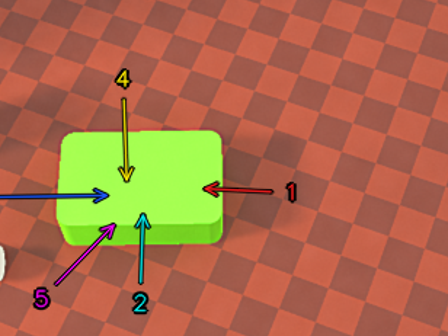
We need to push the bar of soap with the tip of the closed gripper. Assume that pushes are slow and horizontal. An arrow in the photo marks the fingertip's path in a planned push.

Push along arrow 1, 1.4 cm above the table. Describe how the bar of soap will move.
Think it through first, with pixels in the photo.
The push goes from (271, 191) to (205, 188).
In the photo, it goes mostly left.
The center of mass is at (142, 188).
The push's line passes through the center of mass.
Pushing left, through the center of mass, slides it with almost no turn.
Answer: It slides along with almost no turn.
